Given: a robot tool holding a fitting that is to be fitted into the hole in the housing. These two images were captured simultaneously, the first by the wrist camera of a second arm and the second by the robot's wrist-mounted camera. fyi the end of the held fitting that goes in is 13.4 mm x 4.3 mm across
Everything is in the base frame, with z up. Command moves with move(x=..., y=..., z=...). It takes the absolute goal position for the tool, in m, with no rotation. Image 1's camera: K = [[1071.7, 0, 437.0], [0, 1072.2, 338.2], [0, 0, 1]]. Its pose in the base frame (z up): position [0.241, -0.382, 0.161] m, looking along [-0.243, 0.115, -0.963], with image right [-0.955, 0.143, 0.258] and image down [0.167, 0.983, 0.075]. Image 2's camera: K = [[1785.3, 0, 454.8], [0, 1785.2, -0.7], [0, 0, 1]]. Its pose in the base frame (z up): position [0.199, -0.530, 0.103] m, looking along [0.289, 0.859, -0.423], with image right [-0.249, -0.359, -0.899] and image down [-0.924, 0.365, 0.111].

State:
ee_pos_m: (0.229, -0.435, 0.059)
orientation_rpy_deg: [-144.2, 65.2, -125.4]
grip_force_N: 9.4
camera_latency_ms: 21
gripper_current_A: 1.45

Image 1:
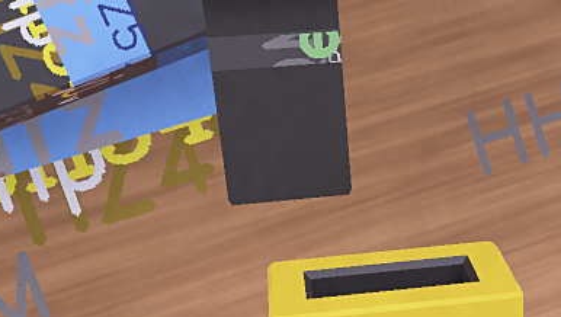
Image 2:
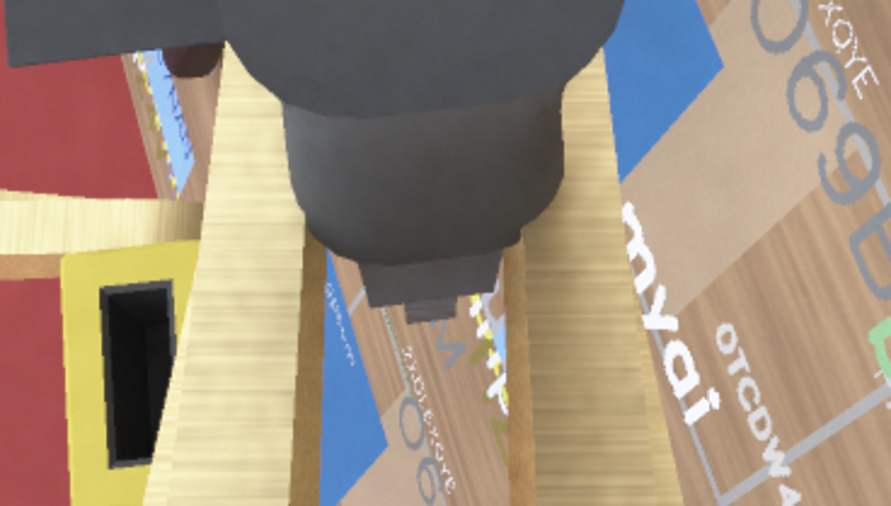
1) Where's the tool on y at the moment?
-0.435

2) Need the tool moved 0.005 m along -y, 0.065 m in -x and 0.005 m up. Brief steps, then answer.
Now at (0.229, -0.435, 0.059)
Move by (-0.065, -0.005, 0.005)
x: 0.229 - 0.065 = 0.164
y: -0.435 - 0.005 = -0.440
z: 0.059 + 0.005 = 0.064
So: move(x=0.164, y=-0.440, z=0.064)
